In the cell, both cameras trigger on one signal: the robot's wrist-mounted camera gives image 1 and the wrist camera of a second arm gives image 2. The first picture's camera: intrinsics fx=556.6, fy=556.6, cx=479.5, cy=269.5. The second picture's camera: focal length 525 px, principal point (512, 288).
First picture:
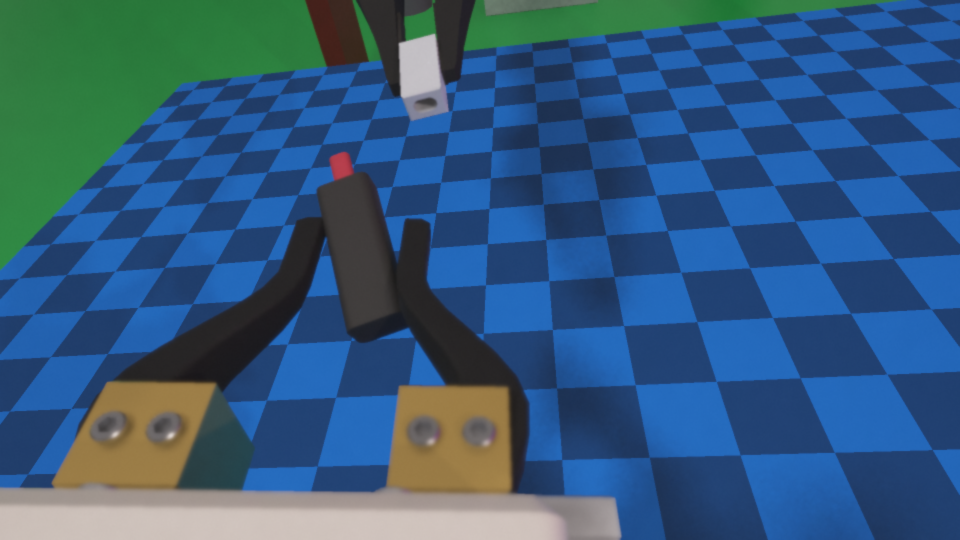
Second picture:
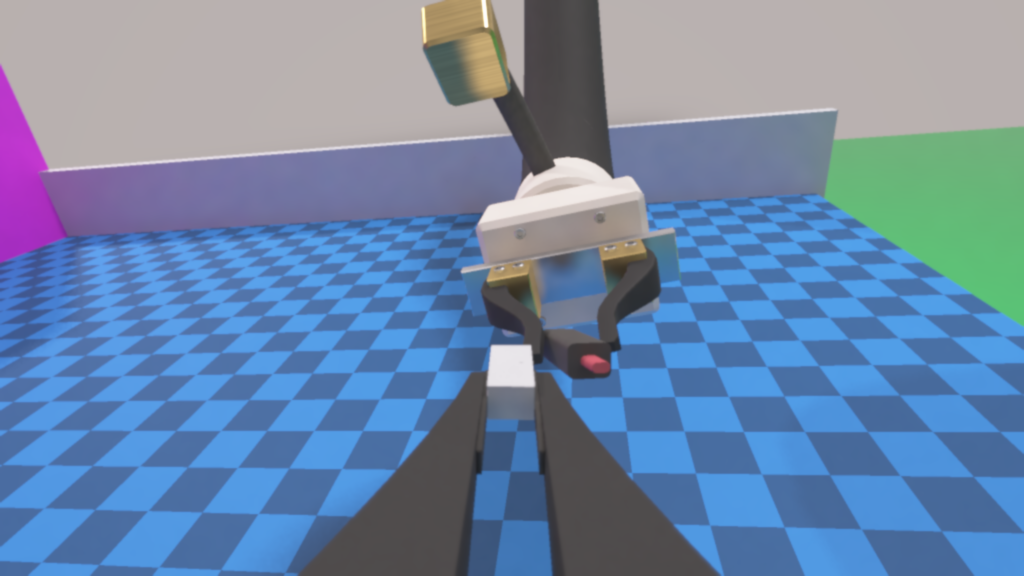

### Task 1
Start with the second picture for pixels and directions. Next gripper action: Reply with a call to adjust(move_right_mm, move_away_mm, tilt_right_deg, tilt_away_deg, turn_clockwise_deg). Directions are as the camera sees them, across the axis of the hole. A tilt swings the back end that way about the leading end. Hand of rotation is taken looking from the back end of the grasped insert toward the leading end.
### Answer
adjust(-22.4, -9.8, 11, -11, 0)
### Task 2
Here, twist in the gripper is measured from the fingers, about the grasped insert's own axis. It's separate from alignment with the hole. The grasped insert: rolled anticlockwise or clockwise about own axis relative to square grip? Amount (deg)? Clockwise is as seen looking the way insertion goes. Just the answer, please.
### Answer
anticlockwise, 10 degrees
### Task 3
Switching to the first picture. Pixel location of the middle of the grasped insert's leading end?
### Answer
(339, 157)
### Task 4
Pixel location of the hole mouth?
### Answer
(425, 105)
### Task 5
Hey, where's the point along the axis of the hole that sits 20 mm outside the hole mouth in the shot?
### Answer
(429, 159)
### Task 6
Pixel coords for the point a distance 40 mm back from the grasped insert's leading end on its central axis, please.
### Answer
(373, 297)
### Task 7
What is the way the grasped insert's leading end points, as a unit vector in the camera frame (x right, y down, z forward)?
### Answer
[-0.30, -0.85, 0.43]
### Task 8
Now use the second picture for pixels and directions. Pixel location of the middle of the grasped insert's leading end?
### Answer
(601, 367)
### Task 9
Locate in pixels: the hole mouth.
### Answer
(511, 359)
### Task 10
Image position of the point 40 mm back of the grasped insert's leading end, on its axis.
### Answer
(563, 346)
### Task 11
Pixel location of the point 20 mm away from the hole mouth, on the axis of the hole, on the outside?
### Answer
(511, 332)
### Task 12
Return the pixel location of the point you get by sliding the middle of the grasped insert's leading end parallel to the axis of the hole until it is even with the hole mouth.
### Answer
(604, 376)
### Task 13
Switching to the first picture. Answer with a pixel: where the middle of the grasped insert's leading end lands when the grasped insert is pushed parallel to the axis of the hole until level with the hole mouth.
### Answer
(340, 142)
